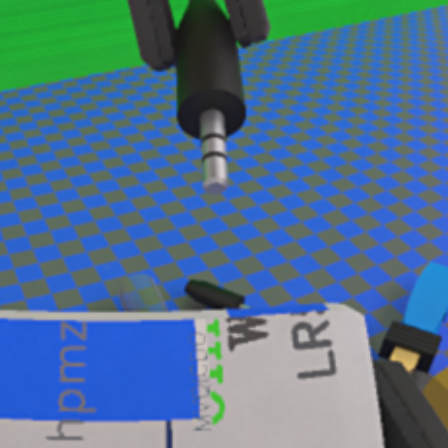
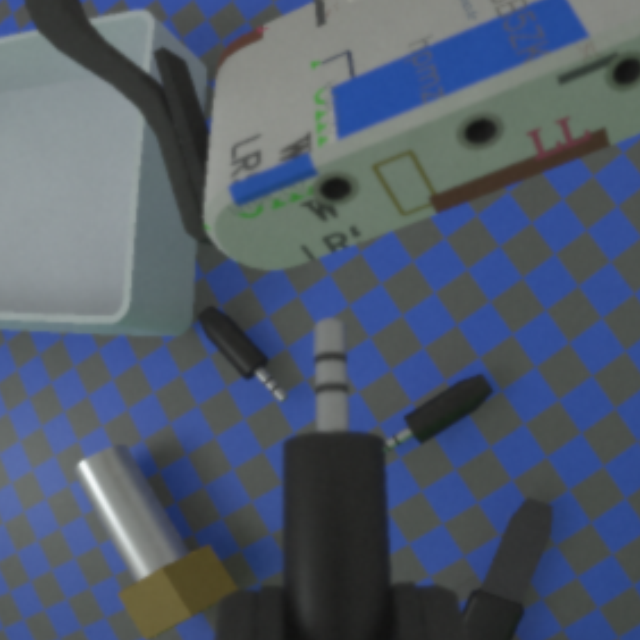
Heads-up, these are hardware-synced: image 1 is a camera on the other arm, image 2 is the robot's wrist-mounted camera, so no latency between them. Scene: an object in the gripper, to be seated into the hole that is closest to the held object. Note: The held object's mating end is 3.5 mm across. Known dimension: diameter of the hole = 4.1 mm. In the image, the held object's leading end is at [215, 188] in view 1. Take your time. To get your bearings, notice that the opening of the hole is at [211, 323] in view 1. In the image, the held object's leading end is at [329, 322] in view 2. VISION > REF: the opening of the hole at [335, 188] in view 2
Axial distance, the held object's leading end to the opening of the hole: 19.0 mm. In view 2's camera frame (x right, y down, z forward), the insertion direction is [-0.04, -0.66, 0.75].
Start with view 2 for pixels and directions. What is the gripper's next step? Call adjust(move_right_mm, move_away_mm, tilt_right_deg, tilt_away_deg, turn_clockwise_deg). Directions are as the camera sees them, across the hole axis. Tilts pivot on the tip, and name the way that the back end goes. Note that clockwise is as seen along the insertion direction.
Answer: adjust(2.0, -2.0, 2, -11, 0)
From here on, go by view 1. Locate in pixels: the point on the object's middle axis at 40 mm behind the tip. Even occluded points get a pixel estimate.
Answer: [203, 16]
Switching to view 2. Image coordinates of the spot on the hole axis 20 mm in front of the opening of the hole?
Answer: [348, 317]
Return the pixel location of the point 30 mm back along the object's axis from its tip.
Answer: [337, 597]
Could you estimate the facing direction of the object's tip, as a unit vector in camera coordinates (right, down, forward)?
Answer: [-0.01, -0.79, 0.61]
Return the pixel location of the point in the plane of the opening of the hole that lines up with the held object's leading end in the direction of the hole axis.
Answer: [320, 201]
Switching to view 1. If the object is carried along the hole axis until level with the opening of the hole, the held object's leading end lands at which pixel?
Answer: [231, 325]
